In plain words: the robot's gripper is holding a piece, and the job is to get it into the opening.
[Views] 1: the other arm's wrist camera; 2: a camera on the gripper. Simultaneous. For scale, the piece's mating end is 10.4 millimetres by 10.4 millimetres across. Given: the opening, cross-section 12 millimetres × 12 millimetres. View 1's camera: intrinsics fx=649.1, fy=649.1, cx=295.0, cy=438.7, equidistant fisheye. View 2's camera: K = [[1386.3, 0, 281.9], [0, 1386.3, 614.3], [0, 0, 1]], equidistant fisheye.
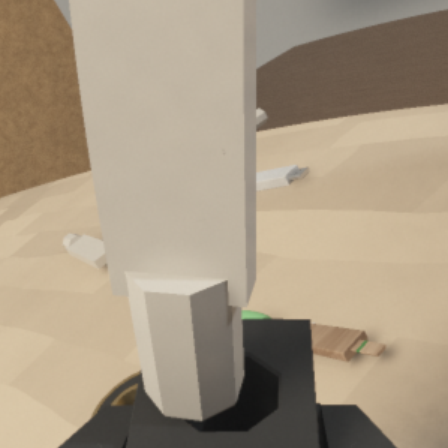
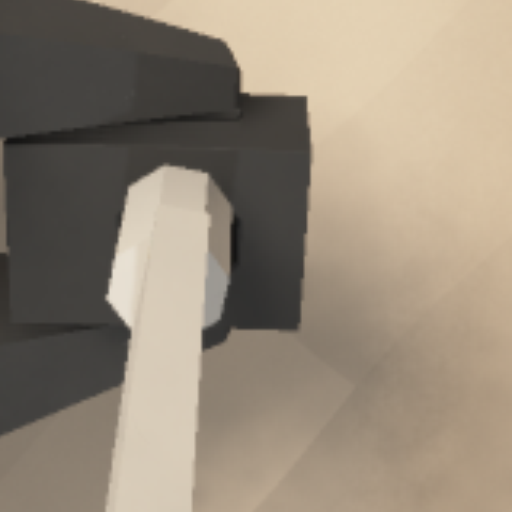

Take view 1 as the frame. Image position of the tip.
(195, 386)
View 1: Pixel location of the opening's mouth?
(226, 389)
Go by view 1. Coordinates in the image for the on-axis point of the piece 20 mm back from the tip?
(179, 233)
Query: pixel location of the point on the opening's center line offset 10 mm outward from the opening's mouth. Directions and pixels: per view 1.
(221, 321)
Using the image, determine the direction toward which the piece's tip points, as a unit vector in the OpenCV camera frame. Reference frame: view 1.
[-0.03, 0.65, 0.76]
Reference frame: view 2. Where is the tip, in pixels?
(176, 213)
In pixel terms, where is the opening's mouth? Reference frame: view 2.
(178, 241)
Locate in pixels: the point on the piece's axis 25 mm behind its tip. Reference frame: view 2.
(163, 331)
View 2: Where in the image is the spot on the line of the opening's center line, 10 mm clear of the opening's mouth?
(173, 284)
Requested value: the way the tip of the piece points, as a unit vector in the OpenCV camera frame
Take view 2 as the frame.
[-0.02, -0.65, 0.76]
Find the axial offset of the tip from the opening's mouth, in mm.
1
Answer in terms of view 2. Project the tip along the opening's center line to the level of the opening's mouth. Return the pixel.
(176, 210)
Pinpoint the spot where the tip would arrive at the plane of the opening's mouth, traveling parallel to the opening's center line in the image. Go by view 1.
(195, 391)
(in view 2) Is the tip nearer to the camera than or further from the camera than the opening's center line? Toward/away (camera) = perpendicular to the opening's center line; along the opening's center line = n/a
nearer
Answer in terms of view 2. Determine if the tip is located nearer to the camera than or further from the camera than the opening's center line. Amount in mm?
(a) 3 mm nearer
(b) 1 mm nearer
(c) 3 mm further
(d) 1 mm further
a
